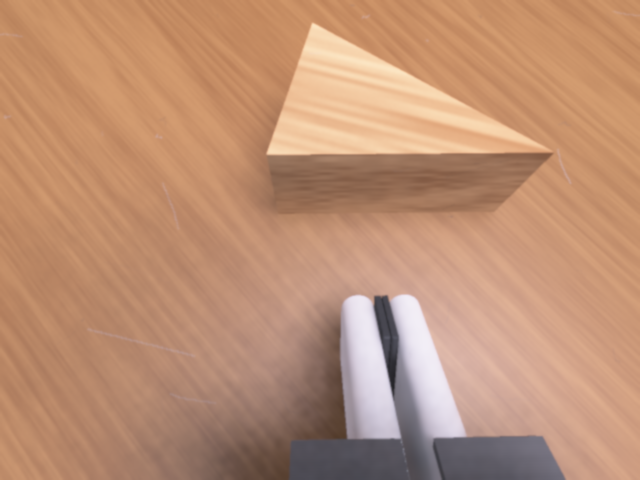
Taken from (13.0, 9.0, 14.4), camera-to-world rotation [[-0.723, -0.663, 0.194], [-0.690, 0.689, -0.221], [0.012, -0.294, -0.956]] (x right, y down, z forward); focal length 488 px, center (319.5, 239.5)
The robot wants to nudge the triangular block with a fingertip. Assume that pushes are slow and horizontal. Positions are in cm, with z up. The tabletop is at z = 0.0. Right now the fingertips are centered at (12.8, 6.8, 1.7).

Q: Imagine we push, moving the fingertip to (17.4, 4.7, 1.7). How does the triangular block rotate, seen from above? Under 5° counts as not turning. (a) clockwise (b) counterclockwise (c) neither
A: a

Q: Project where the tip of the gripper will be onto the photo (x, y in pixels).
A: (307, 165)

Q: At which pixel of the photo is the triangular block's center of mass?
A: (367, 146)
